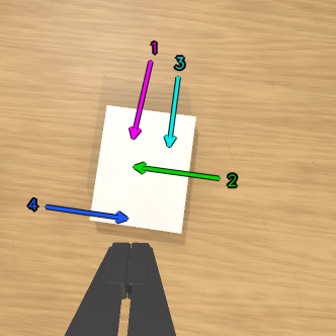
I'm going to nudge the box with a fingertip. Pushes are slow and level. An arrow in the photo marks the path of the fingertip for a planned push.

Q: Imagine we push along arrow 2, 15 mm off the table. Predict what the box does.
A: It slides along with almost no turn.
